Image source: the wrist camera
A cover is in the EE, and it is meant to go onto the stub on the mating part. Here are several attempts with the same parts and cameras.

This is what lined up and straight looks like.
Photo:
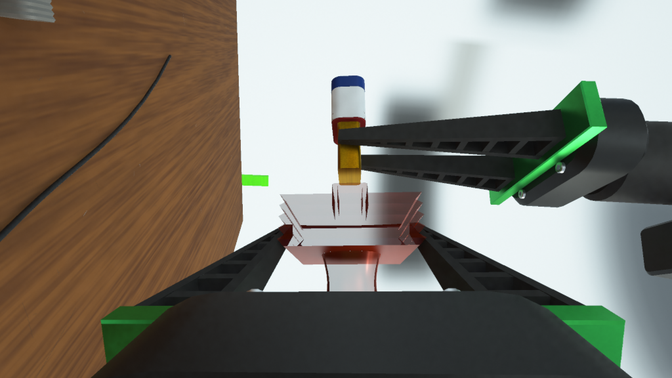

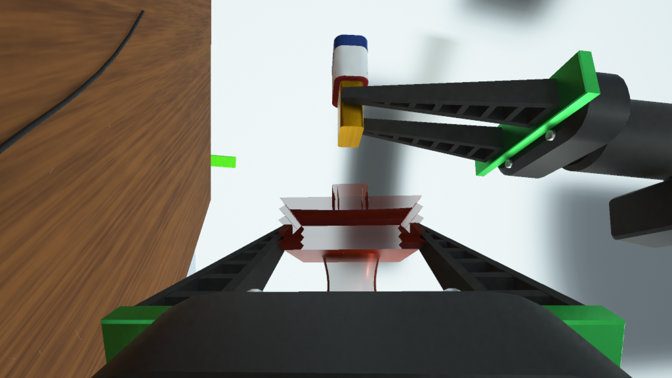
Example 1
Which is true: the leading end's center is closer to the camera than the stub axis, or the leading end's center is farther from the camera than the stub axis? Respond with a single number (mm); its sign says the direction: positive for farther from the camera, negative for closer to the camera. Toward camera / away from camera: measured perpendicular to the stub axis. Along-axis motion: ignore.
5.3
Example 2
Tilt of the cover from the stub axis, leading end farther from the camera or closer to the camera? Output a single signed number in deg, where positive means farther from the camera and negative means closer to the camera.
0
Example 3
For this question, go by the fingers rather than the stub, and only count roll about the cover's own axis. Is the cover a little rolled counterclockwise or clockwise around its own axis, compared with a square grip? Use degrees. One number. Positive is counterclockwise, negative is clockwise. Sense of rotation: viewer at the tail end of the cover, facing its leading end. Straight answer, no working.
0
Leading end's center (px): (350, 192)
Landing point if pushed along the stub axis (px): (349, 142)
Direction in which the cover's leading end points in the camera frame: [0.00, -0.95, 0.31]
